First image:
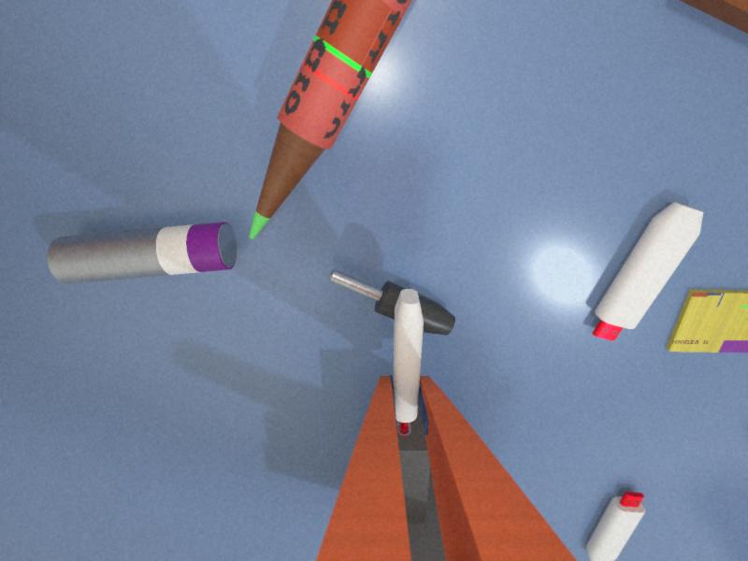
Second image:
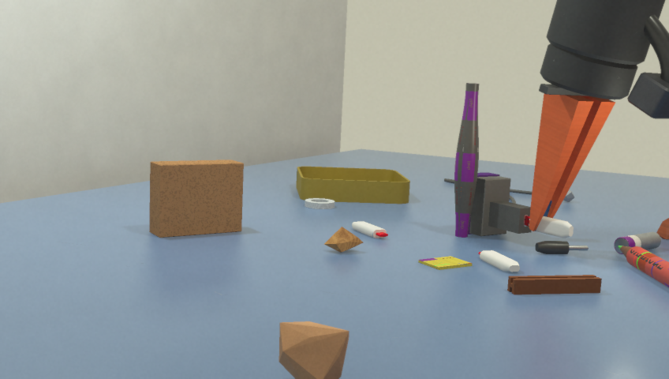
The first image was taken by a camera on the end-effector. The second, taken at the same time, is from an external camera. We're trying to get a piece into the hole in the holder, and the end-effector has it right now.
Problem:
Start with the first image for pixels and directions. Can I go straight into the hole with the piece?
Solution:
Yes. It's lined up and straight, so guide it straight in.
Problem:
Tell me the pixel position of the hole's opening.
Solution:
(403, 423)
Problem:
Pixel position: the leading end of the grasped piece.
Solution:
(403, 423)
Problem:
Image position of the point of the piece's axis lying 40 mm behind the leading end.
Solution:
(408, 320)
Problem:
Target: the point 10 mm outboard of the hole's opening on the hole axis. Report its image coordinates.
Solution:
(404, 400)
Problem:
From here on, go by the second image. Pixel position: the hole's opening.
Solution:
(525, 220)
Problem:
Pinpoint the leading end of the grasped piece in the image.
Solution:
(526, 220)
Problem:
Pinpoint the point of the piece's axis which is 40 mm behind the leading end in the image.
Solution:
(563, 229)
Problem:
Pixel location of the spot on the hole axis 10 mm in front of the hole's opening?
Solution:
(534, 222)
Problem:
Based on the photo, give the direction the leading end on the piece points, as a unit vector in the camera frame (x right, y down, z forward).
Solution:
[-0.54, -0.14, 0.83]
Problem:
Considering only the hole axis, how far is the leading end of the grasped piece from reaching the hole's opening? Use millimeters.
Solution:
0 mm
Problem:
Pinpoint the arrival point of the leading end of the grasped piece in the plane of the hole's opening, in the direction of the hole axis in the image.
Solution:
(525, 220)
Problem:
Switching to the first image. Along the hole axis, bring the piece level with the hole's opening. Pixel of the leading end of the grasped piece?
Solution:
(403, 423)
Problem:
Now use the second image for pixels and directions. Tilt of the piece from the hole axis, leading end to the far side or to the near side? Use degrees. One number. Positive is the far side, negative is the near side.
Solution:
0
